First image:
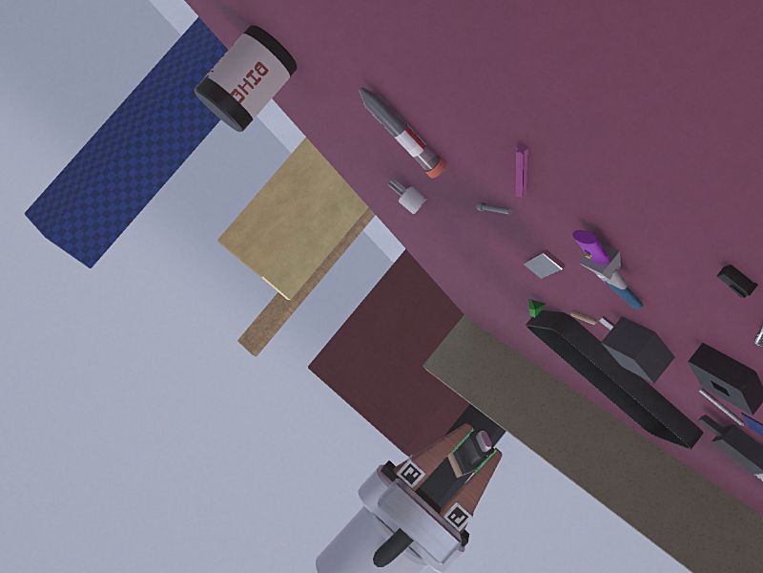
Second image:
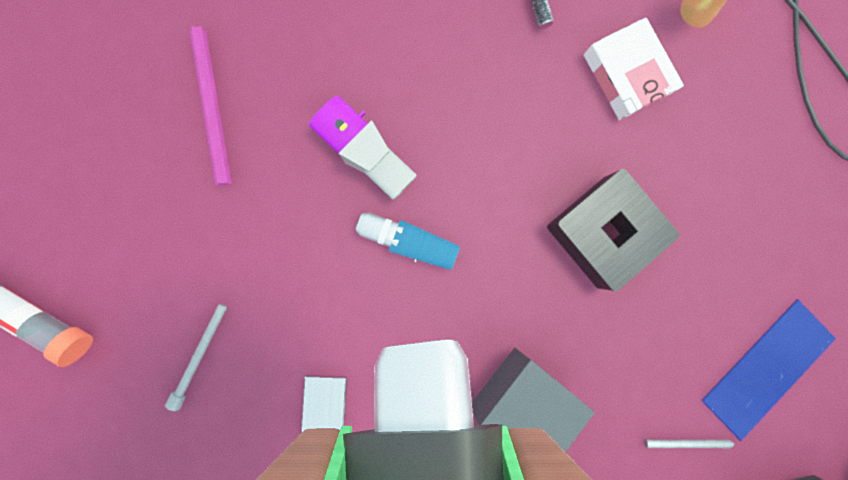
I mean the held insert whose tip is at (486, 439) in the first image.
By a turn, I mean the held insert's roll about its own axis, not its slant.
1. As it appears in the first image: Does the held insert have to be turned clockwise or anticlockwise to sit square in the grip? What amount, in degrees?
26.7° anticlockwise
